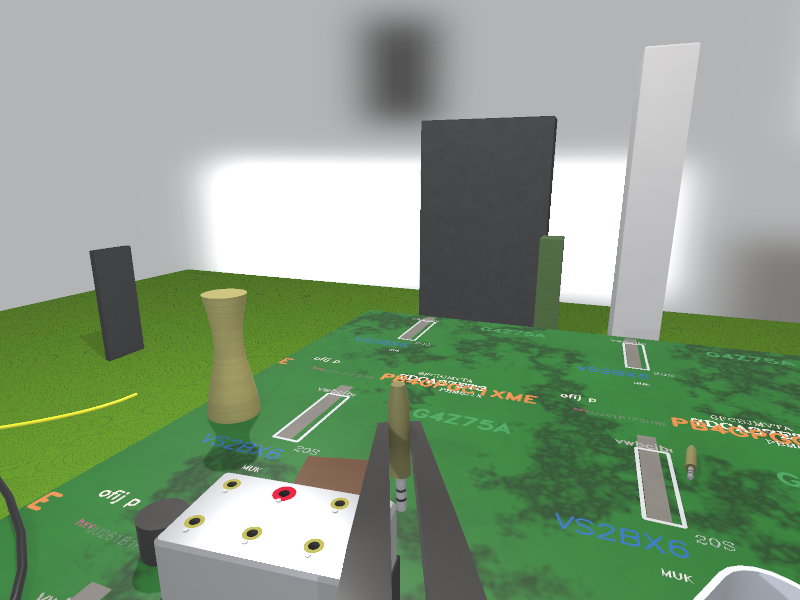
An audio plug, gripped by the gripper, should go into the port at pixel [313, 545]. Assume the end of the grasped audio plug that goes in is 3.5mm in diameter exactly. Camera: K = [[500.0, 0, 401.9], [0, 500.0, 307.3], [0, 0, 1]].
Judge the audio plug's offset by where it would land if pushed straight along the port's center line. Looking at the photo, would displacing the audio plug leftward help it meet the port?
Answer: Yes

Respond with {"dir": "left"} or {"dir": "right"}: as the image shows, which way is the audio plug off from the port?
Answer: {"dir": "right"}

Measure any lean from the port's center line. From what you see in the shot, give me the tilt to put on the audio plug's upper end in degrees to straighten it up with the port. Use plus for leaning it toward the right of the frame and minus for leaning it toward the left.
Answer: 2°

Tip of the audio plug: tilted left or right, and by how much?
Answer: Right by 2°
